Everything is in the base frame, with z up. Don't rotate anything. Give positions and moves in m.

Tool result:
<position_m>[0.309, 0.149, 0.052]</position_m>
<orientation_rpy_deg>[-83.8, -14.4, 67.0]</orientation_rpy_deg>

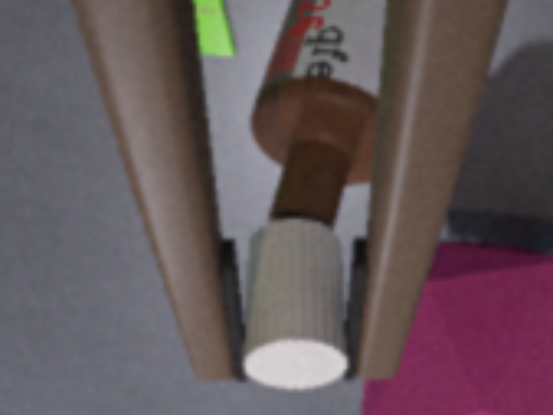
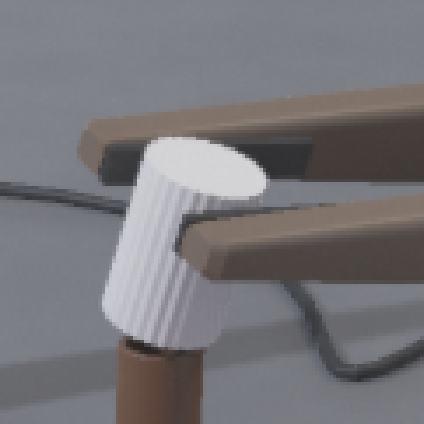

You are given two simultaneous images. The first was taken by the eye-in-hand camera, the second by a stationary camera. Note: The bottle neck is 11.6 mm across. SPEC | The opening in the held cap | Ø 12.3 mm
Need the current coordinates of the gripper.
[0.309, 0.149, 0.052]
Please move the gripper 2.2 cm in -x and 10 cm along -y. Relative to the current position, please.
[-0.022, -0.100, 0.000]
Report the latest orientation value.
[-83.8, -14.4, 67.0]
